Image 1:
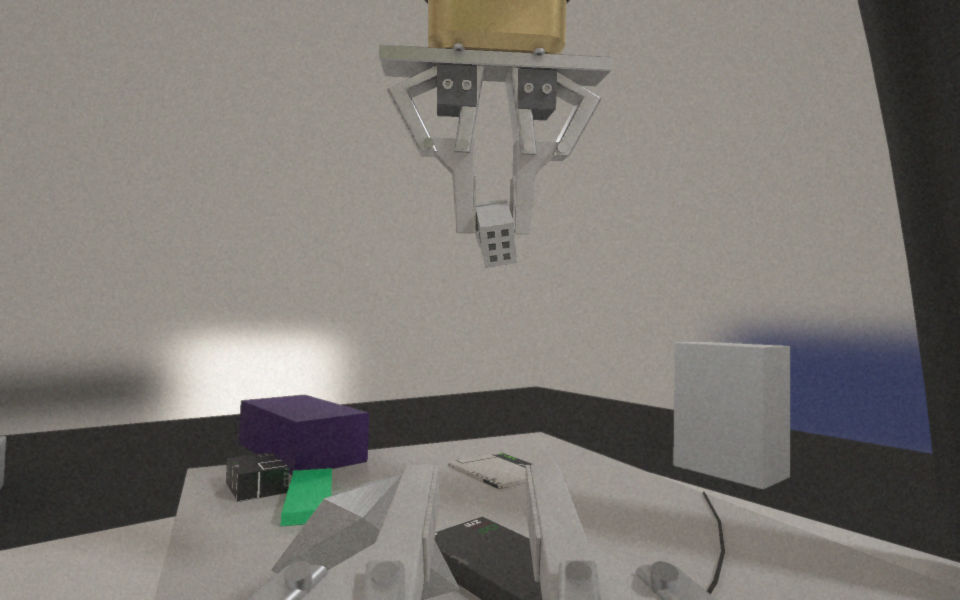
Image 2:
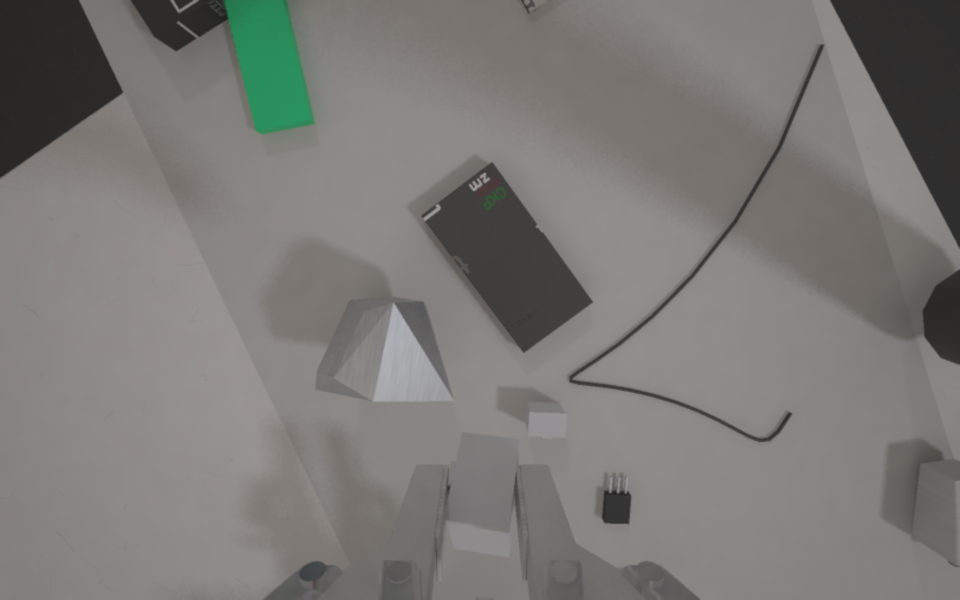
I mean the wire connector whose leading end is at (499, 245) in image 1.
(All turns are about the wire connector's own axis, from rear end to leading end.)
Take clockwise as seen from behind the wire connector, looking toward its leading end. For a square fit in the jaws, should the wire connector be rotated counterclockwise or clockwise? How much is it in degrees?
counterclockwise, 9.3°
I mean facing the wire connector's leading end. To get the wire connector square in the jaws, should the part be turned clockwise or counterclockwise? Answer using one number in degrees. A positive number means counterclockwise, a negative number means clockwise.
-9.3
